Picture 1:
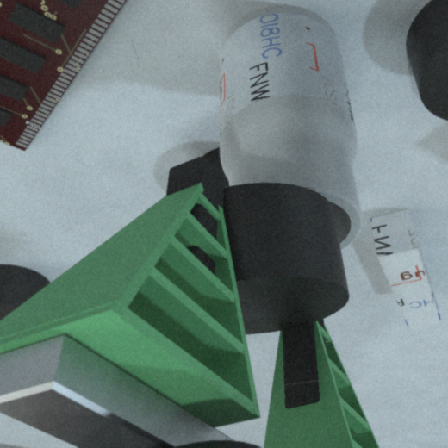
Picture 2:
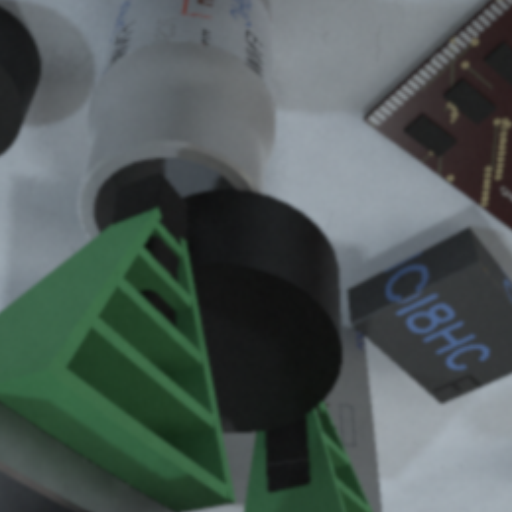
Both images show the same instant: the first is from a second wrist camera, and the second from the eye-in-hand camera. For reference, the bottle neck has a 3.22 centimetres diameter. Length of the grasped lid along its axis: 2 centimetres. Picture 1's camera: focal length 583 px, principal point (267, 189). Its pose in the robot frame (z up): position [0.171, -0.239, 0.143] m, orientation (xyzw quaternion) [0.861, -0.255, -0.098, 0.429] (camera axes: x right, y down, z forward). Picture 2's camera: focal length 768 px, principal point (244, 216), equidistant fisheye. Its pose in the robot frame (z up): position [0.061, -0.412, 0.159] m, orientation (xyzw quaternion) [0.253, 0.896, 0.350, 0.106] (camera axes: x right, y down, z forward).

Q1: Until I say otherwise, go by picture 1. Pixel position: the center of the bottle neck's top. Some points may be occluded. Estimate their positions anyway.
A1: (296, 230)
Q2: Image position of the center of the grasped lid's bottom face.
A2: (251, 223)
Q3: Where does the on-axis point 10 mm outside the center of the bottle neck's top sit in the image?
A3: (300, 266)
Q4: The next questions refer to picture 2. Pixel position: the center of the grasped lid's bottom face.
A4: (233, 277)
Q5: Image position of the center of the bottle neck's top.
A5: (170, 218)
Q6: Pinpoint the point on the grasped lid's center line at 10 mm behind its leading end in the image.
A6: (228, 315)
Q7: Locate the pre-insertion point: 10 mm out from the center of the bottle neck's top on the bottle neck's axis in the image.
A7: (164, 260)
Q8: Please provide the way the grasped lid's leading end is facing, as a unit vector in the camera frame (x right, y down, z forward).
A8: [0.07, -0.56, 0.83]
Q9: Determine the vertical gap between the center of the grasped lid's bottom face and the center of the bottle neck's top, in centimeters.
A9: 0.44 cm
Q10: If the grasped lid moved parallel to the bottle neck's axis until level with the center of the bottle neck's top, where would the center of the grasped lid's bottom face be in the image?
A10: (234, 259)
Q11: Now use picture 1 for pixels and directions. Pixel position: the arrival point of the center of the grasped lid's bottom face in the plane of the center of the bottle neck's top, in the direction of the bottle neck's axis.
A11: (250, 207)
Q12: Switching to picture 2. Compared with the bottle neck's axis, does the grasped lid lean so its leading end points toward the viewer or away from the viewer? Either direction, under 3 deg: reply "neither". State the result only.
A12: away
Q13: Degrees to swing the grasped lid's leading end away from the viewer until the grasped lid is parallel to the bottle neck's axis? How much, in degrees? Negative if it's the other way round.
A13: -8.4
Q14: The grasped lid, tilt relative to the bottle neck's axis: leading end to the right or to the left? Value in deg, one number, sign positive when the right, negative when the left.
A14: 4.2
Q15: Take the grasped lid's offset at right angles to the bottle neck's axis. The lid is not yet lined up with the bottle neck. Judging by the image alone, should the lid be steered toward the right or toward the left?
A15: Toward the left
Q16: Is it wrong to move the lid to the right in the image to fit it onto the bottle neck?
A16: Yes
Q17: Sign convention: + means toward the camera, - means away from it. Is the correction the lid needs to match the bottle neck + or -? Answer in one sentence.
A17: The correction is +.
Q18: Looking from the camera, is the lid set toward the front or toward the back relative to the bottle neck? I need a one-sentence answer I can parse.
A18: It is set toward the back.
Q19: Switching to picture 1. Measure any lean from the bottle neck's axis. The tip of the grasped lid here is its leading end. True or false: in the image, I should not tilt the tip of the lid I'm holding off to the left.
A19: True
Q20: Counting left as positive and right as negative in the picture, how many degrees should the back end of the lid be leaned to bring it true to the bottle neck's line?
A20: 3.0°
